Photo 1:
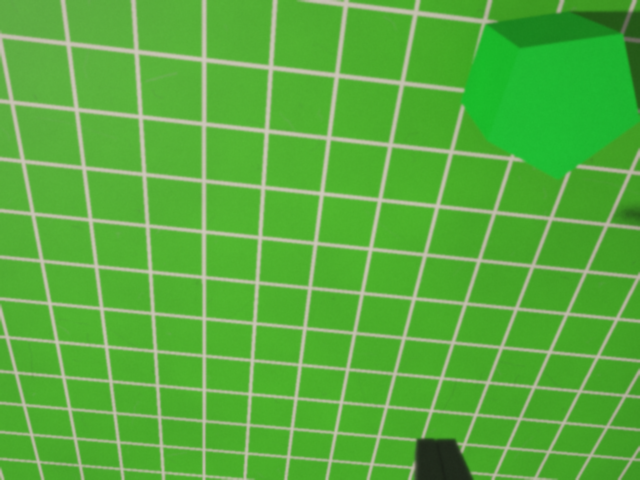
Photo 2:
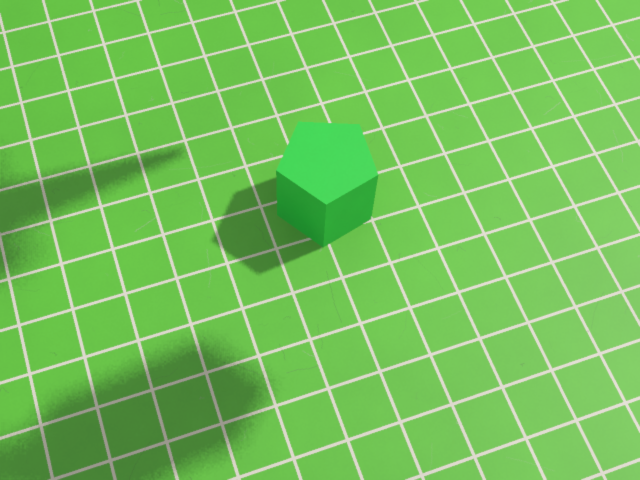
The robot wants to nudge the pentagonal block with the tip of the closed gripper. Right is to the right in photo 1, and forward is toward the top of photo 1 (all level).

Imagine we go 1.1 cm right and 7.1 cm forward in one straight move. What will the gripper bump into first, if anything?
Nothing
